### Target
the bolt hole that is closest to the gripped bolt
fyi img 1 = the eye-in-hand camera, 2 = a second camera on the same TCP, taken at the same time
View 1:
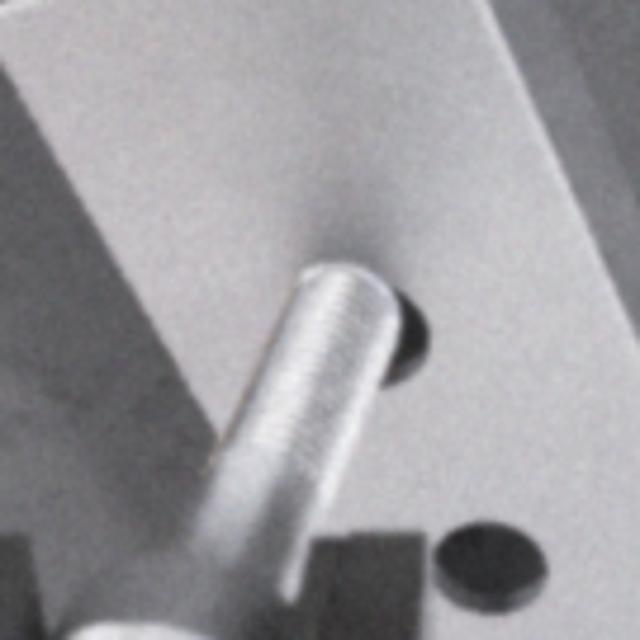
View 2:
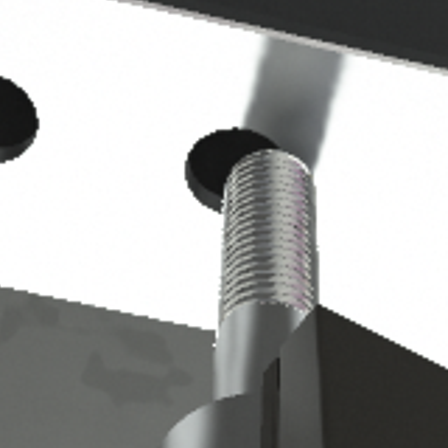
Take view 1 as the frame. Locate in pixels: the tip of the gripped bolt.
(343, 311)
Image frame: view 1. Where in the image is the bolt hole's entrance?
(367, 336)
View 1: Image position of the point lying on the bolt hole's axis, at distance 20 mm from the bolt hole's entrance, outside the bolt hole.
(331, 498)
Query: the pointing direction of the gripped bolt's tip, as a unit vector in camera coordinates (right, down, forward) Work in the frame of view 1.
[0.09, -0.60, 0.80]
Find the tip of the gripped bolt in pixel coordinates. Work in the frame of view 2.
(270, 188)
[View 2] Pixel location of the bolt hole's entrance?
(236, 173)
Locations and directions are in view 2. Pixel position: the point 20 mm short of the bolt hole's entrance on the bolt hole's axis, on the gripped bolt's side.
(214, 313)
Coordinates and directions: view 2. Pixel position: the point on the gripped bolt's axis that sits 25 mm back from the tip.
(268, 356)
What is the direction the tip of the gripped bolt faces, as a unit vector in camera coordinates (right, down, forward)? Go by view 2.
[-0.02, -0.50, 0.87]
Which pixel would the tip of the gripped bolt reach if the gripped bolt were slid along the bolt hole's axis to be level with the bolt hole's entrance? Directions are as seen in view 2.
(271, 179)
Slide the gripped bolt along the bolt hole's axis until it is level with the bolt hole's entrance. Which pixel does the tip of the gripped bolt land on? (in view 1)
(346, 300)
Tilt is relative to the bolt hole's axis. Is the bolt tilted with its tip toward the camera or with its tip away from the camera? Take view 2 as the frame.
It's tilted 4° with its tip away from the camera.
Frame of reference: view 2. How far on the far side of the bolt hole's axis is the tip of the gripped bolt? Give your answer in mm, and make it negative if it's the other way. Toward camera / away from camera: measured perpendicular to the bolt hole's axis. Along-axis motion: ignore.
+0.1
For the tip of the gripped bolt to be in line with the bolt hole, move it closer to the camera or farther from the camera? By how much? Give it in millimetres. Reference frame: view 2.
Closer, 0.1 mm
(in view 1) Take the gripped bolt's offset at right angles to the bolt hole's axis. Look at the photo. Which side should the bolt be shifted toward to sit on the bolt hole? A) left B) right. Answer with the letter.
B
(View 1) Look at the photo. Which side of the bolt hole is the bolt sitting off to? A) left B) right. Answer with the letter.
A
